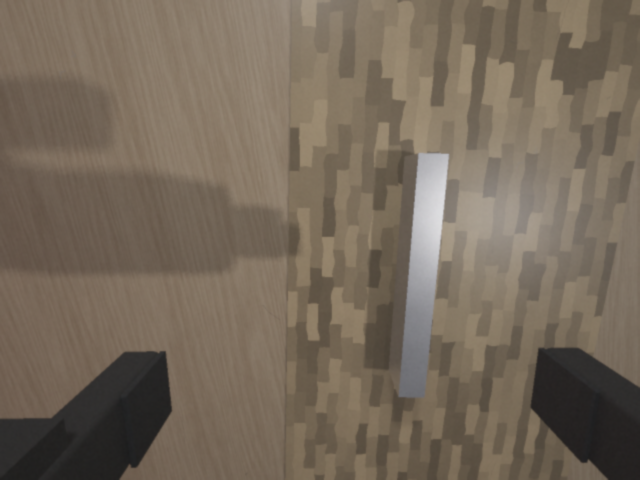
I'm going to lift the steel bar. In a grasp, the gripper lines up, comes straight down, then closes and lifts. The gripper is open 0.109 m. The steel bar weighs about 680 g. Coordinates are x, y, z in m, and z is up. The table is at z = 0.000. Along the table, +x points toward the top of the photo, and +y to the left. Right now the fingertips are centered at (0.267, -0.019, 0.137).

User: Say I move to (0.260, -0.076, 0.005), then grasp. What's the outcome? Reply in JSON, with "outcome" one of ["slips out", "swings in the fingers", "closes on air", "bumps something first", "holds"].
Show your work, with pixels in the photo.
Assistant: Open fingertips: (335, 273) and (489, 272)
Their height above the table: 0.005 m
Way in: clear.
The fingers overlap it by 0.027 m from their tips.
Width at the pads: 0.017 m
Once gripped, the pads press on it head-on.
Weight: about 680 g
Center of mass: (414, 277), 0.000 m horizontally from the middle of where it's gripped
The pads can hold that.
Answer: {"outcome": "holds"}

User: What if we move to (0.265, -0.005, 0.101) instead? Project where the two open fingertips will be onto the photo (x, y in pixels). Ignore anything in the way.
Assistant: (174, 329) and (441, 327)

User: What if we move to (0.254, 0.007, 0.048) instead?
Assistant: (195, 306) and (384, 304)
